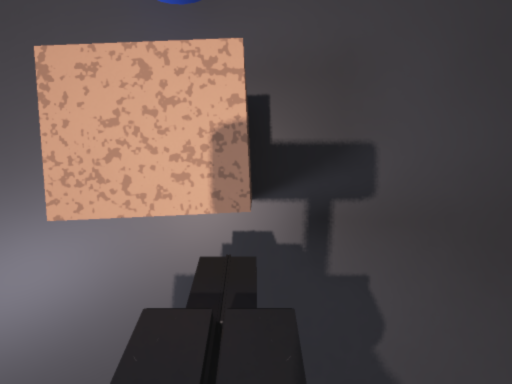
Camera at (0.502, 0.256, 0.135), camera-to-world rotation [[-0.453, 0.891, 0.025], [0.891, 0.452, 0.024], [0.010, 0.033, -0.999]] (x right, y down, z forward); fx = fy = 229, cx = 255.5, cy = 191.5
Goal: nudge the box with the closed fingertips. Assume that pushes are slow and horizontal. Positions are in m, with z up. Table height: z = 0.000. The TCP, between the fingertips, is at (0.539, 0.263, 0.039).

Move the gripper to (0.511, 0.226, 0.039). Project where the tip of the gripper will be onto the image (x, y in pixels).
(180, 172)

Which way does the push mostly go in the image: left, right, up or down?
up

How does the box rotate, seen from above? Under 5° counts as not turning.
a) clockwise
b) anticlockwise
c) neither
c

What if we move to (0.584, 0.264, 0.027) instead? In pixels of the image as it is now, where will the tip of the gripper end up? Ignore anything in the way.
(192, 344)

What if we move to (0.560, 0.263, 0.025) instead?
(213, 296)
